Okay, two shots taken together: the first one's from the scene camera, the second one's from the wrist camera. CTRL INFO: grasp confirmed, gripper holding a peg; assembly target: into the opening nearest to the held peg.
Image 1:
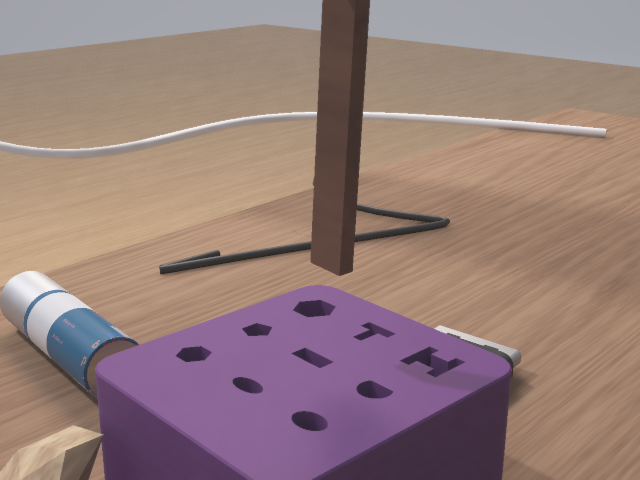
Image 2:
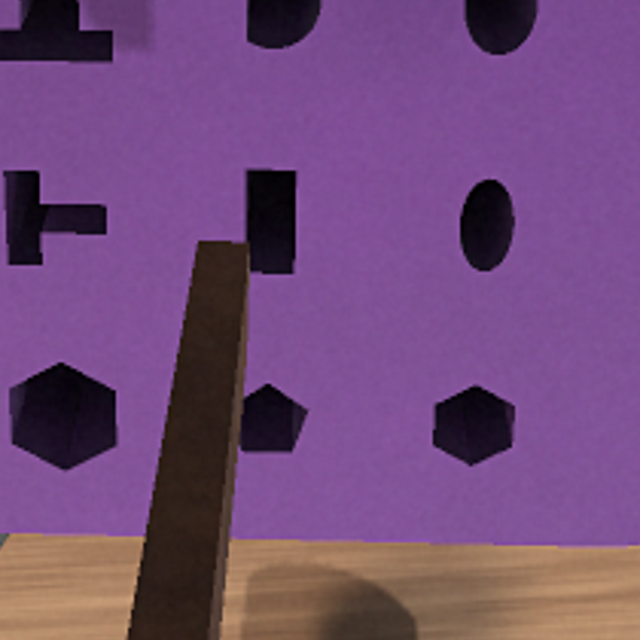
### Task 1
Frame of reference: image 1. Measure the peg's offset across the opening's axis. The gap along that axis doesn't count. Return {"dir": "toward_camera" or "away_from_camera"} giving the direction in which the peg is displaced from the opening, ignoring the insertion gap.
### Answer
{"dir": "away_from_camera"}

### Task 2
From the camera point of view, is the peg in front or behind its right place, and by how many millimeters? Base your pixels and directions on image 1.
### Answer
Behind, 0.7 mm

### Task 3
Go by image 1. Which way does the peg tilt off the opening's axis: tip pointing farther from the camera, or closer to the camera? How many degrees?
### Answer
farther, 1°

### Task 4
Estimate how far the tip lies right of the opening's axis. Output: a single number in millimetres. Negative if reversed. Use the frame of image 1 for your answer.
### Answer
4.5

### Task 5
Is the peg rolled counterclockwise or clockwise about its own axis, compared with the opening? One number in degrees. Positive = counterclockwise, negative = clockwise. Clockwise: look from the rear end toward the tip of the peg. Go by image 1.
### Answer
-1

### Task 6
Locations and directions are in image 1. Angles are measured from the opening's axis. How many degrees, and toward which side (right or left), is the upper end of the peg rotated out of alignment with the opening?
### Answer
2° to the right

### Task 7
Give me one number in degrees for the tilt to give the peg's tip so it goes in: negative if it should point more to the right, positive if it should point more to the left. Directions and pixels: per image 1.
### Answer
-2°
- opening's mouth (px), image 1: (312, 357)
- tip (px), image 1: (331, 267)
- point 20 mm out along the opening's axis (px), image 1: (312, 283)
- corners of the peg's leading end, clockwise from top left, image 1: (310, 262), (323, 258), (352, 271), (339, 276)
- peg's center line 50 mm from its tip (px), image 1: (342, 59)
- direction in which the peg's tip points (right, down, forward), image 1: [-0.04, 0.93, 0.36]
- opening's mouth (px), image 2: (270, 222)
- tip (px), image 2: (222, 298)
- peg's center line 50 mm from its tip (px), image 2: (183, 591)
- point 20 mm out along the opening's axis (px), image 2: (267, 307)
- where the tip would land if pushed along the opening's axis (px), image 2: (232, 196)
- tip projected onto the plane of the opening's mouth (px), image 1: (330, 356)

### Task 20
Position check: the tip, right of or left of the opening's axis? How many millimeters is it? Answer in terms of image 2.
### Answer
left, 3.8 mm
